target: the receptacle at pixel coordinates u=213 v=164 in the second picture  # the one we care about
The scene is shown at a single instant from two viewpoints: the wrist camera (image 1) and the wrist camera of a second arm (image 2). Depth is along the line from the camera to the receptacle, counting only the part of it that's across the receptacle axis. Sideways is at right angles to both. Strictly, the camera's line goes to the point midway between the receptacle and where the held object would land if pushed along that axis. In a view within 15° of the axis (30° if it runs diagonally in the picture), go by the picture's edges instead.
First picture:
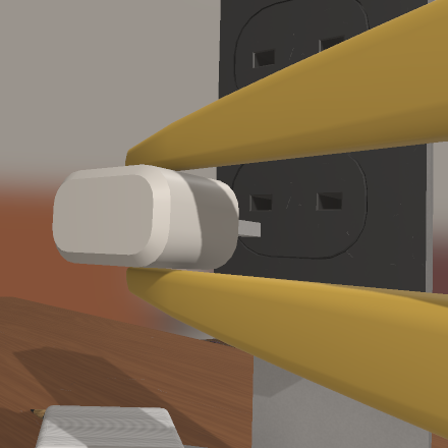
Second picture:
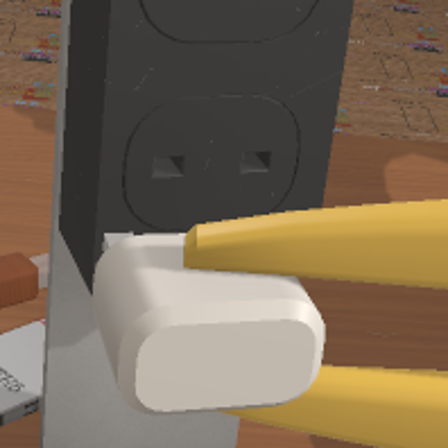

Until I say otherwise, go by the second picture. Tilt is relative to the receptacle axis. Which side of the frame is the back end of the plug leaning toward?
Left
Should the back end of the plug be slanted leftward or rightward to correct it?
It should be slanted rightward.
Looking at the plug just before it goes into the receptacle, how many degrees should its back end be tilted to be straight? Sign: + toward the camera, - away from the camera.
-4°
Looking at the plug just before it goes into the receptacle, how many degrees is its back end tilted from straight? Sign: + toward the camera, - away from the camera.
+4°
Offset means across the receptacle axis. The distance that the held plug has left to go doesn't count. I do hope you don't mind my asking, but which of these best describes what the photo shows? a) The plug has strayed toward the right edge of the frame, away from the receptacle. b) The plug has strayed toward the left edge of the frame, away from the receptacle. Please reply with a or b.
b
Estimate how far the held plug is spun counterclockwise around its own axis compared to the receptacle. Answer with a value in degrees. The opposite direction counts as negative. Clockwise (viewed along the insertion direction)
0
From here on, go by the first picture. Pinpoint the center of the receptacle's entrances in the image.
[293, 202]
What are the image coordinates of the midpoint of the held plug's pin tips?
[220, 229]
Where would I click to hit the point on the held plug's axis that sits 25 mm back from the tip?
[169, 223]
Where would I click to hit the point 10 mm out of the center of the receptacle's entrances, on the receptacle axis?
[280, 199]
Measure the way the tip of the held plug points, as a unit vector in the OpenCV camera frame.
[0.70, 0.09, 0.71]
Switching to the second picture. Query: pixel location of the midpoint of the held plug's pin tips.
[166, 238]
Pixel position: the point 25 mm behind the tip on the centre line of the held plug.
[192, 293]
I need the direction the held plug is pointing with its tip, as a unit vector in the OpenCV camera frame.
[-0.27, -0.42, 0.87]
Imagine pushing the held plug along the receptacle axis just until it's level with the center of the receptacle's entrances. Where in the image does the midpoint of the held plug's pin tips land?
[144, 204]
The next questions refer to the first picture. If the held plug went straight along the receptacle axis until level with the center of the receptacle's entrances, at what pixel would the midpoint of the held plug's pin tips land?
[245, 231]
